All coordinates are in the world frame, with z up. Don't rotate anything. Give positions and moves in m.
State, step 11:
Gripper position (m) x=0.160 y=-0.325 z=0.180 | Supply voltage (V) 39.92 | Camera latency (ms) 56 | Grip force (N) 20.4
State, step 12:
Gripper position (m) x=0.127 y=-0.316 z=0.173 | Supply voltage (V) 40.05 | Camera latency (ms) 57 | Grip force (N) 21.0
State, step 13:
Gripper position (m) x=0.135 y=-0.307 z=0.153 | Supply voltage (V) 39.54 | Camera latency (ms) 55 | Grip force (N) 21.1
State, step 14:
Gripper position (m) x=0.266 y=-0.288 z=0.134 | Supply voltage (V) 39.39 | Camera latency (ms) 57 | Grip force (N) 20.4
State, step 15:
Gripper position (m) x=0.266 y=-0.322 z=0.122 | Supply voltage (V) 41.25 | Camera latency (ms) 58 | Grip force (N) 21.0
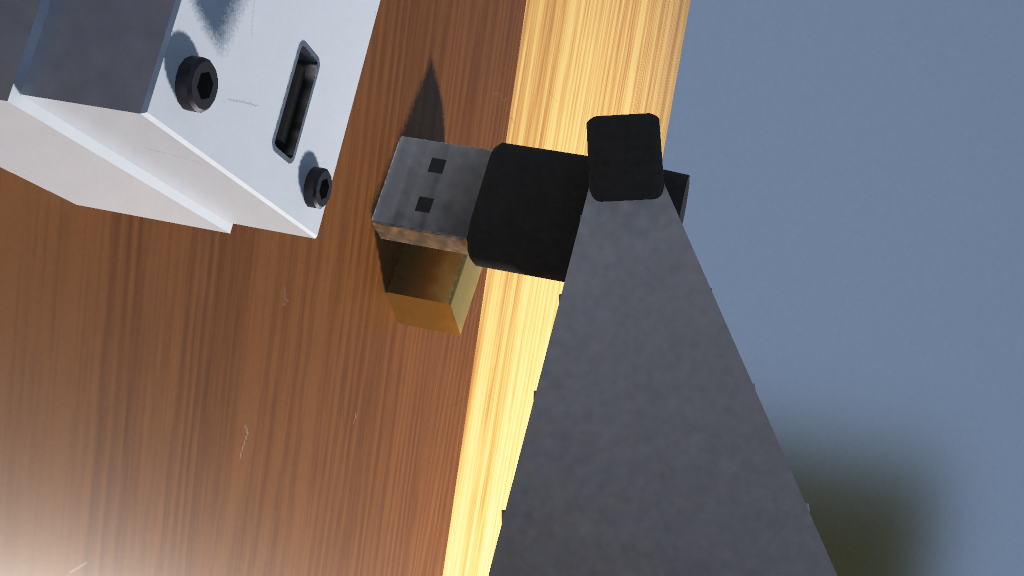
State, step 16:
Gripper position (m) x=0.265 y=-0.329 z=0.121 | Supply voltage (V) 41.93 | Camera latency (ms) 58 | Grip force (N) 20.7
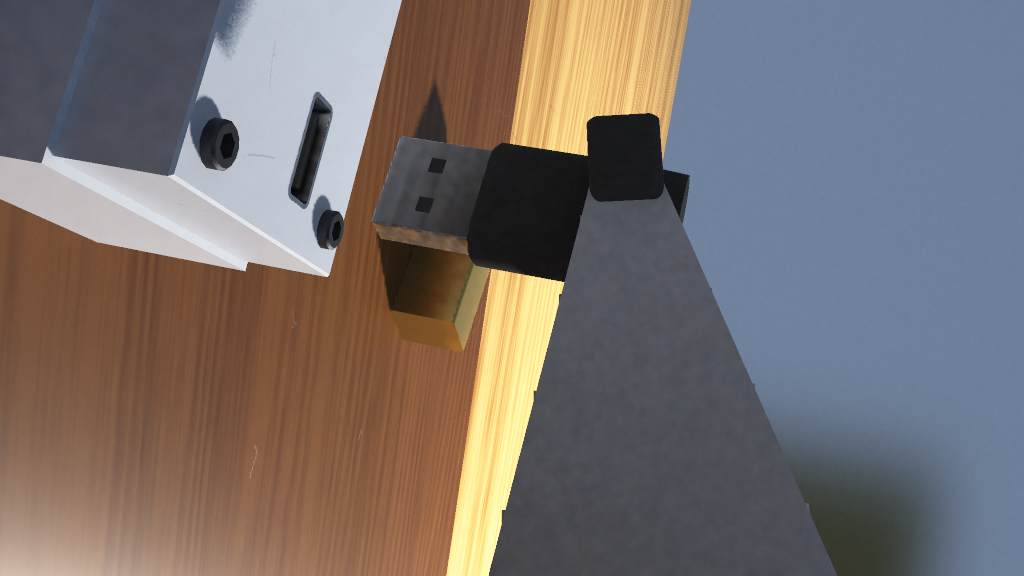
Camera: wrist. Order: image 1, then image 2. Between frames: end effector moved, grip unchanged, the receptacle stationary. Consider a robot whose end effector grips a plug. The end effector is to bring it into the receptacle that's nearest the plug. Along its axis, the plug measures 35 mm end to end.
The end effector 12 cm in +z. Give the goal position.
x=0.265 y=-0.329 z=0.241
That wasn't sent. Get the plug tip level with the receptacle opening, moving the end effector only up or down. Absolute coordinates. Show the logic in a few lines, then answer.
Now at x=0.265 y=-0.329 z=0.121
Move by x=0.000 y=0.000 z=-0.012
x: 0.265 + 0.000 = 0.265
y: -0.329 + 0.000 = -0.329
z: 0.121 - 0.012 = 0.109
Answer: x=0.265 y=-0.329 z=0.109
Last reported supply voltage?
41.93 V
